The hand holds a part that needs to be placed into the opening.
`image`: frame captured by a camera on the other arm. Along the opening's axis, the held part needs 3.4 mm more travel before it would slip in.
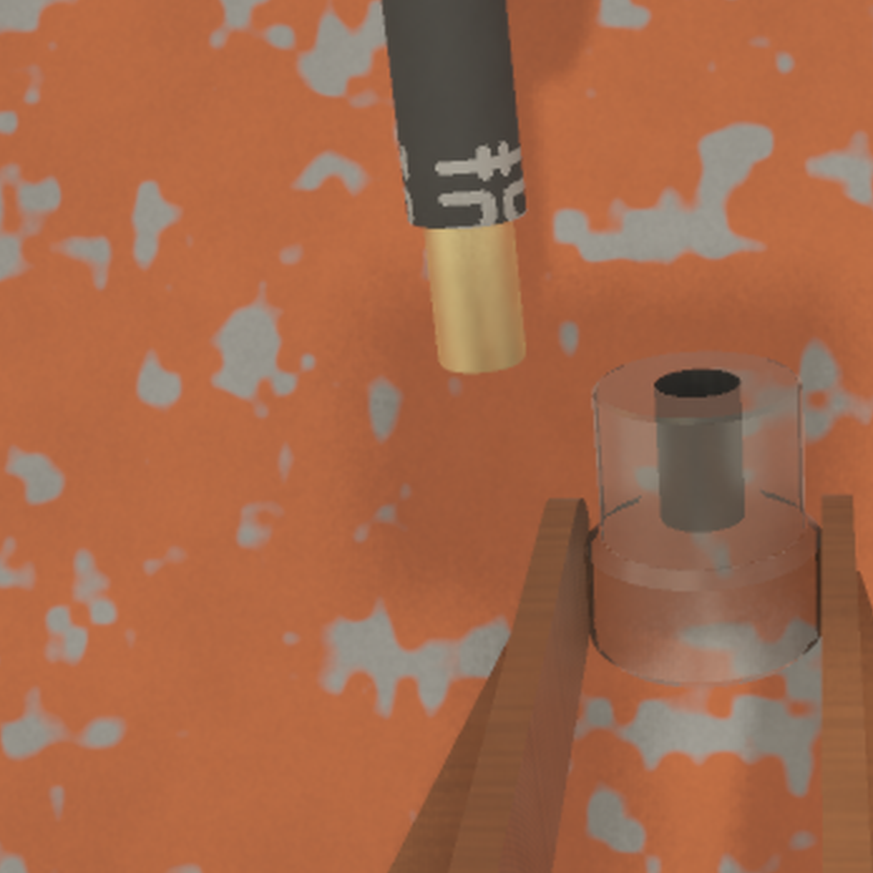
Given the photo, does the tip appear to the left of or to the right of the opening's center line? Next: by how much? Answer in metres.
left, 0.017 m
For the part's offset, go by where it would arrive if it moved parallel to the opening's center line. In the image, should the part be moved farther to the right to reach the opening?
Yes
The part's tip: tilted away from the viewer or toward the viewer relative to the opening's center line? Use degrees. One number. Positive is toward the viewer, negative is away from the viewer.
1
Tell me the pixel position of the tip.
(483, 360)
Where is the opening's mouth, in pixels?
(697, 382)
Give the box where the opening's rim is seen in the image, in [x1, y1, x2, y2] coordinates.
[654, 368, 740, 397]
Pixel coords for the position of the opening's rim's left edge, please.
(654, 385)
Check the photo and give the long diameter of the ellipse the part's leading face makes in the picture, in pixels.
87 px
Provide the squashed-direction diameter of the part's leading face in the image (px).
26 px
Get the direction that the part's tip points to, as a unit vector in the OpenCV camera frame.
[0.04, 0.94, 0.35]
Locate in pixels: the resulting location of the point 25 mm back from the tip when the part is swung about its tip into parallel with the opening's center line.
(455, 51)
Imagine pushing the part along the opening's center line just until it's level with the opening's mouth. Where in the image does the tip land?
(486, 399)
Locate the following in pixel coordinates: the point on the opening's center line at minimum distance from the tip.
(695, 344)
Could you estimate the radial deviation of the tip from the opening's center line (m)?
0.018 m
